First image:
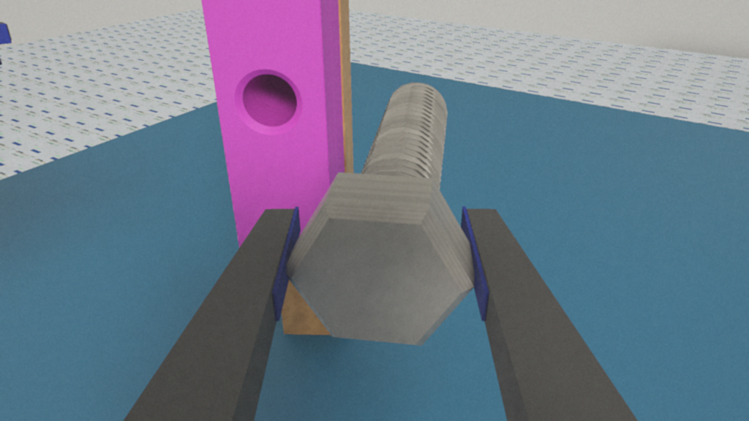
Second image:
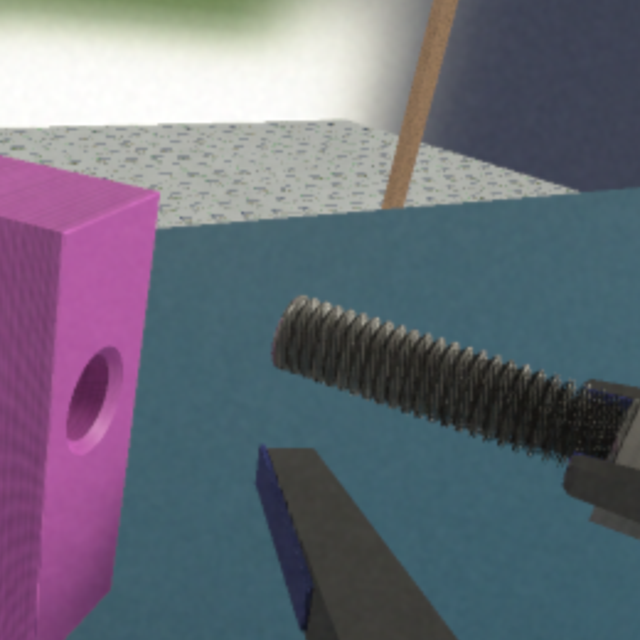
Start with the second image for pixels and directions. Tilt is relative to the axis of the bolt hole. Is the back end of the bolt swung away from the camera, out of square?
No

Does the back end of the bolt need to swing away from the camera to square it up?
Yes

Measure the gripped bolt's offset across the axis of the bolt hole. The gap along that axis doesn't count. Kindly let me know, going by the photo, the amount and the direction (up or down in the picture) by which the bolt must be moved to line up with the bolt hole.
Down, 23.1 mm

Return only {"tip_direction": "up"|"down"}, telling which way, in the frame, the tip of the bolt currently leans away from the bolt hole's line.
{"tip_direction": "up"}

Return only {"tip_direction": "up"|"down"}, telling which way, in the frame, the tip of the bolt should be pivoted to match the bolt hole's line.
{"tip_direction": "down"}

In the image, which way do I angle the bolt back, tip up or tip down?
Tip down

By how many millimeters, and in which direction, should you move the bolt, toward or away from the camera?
36.9 mm toward the camera
